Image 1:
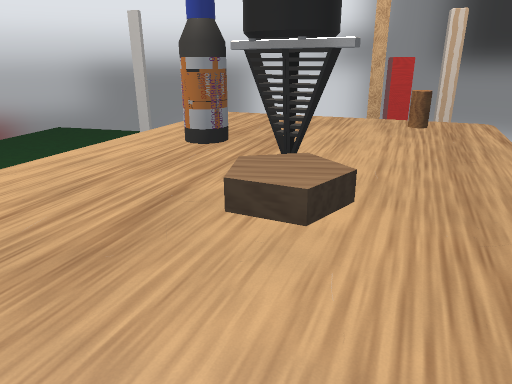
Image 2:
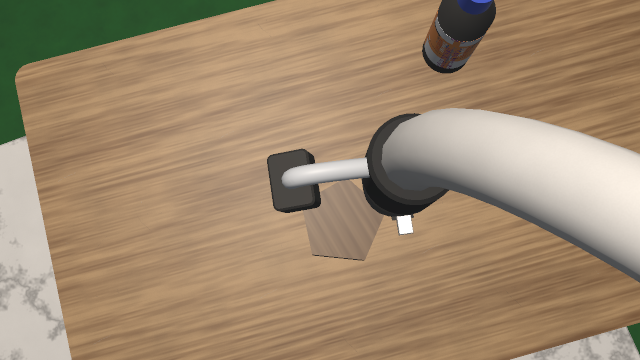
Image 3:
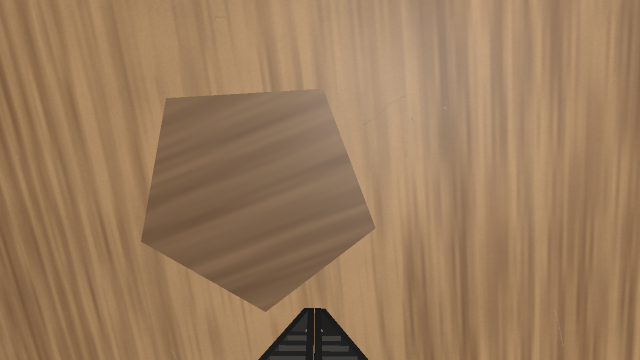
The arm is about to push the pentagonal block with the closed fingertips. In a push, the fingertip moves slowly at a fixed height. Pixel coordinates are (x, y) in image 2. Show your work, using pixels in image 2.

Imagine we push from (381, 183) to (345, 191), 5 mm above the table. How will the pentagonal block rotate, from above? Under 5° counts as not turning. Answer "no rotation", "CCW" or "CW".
Center of mass: (341, 222)
Looking along the push, its line passes 28 mm right of the center of mass.
Pushing on the right turns it counterclockwise.
Answer: CCW
